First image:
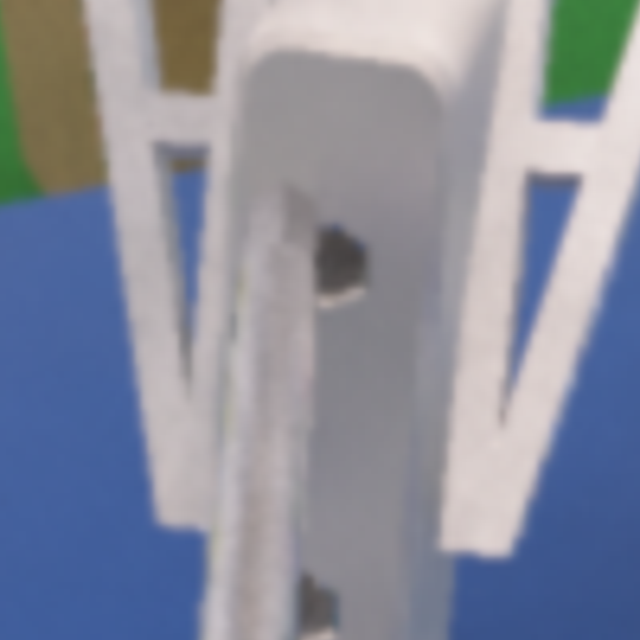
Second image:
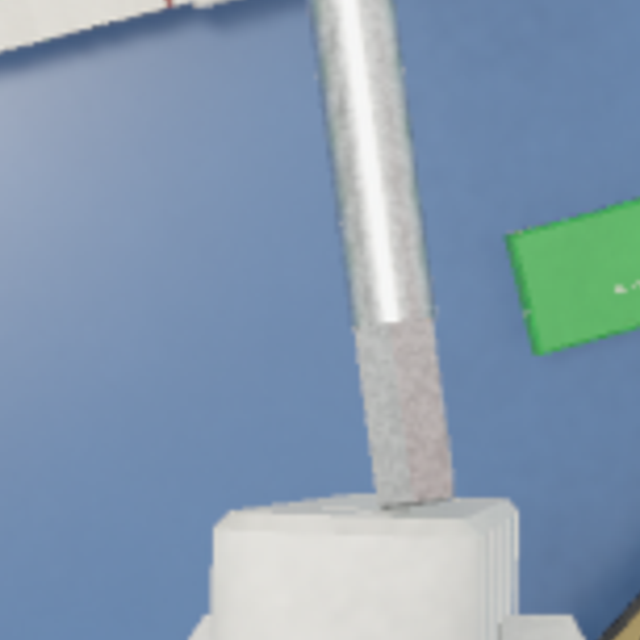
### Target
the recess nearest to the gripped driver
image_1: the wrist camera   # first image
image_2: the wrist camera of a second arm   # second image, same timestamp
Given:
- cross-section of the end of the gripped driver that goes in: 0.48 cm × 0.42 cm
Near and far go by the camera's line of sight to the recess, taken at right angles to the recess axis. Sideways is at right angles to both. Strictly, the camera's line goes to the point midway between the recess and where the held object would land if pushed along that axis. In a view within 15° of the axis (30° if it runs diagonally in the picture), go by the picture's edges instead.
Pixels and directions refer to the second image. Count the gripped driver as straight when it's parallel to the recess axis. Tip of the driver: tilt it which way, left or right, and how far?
9° to the left
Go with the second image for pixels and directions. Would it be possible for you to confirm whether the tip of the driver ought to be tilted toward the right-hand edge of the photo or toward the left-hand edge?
It ought to be tilted toward the left-hand edge.
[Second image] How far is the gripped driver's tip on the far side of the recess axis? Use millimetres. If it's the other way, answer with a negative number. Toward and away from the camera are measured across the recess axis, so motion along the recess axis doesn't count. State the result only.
-3.2
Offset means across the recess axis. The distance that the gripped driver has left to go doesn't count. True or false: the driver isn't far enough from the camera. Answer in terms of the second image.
True
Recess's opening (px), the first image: x=328, y=265
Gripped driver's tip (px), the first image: x=283, y=216
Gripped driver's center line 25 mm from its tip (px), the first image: x=269, y=386
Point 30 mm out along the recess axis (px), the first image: x=230, y=473
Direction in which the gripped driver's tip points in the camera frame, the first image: [0.04, -0.59, 0.81]
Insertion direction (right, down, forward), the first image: [0.20, -0.58, 0.79]
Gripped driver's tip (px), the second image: x=418, y=505
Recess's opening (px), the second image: x=368, y=510
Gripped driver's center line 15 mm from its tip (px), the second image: x=381, y=232
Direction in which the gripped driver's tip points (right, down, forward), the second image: [0.13, 0.99, 0.10]
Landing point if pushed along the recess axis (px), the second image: x=417, y=513
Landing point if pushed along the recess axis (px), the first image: x=285, y=213
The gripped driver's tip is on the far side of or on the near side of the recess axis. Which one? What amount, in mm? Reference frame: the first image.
Near side, 1.8 mm
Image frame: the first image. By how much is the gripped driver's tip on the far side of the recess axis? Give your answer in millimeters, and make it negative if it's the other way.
-1.8
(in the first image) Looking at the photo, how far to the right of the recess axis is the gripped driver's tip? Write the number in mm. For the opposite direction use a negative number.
-3.9
